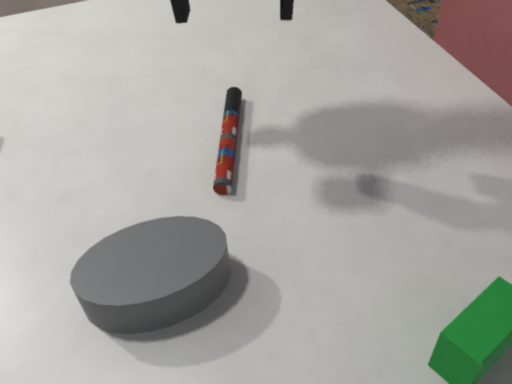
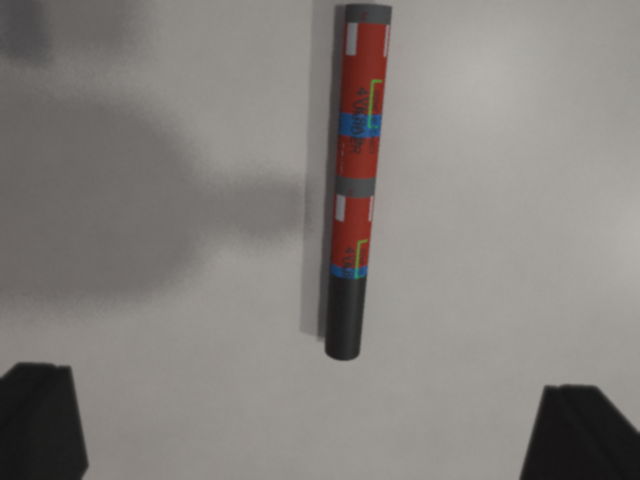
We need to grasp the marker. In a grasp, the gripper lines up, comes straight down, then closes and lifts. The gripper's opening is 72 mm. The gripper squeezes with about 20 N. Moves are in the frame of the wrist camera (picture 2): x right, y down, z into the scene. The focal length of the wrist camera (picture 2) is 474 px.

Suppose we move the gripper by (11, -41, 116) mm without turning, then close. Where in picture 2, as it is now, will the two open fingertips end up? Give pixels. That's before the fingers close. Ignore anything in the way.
(252, 208) and (429, 216)

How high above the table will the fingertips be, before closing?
6 mm

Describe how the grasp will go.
It's held firmly, and lifts cleanly.
